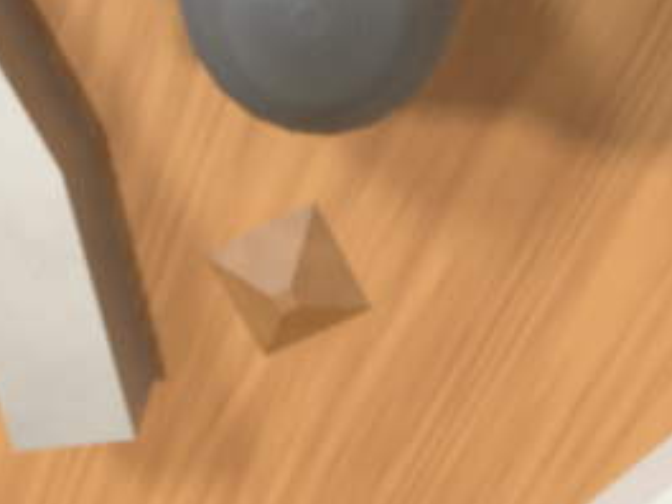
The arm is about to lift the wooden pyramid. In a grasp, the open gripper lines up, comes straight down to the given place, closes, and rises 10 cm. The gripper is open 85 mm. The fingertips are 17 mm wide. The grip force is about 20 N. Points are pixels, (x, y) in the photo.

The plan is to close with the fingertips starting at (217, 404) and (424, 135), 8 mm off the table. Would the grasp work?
No.
